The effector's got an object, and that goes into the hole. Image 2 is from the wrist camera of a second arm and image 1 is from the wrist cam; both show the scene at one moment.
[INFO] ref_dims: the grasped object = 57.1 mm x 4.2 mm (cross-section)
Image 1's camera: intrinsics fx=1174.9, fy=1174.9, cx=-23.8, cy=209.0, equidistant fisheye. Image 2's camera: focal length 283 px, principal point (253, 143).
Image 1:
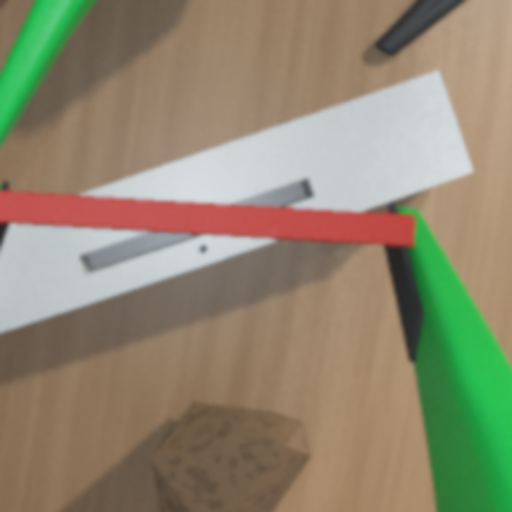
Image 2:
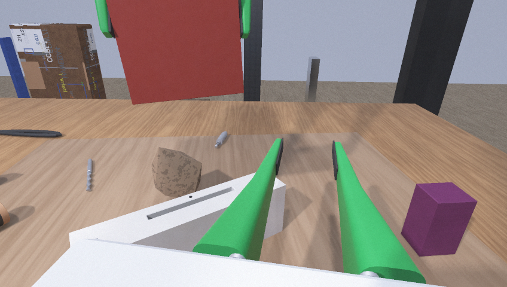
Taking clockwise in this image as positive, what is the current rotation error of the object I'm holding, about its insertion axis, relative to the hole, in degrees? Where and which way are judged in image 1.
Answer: +22°
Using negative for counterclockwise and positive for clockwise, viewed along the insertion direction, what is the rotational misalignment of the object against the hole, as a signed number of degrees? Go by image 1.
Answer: +22°
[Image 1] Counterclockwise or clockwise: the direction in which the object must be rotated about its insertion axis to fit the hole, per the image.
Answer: counterclockwise
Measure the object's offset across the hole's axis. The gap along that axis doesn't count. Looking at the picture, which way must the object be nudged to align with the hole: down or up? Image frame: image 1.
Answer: Down
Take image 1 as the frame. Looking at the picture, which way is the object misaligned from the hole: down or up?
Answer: Up
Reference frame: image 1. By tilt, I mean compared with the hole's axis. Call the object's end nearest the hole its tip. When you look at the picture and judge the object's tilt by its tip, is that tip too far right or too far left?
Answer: The tip is too far left.
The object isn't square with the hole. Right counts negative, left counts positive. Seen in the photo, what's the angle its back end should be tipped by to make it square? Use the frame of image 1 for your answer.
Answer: 4°
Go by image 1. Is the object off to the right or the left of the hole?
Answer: It's off to the left.
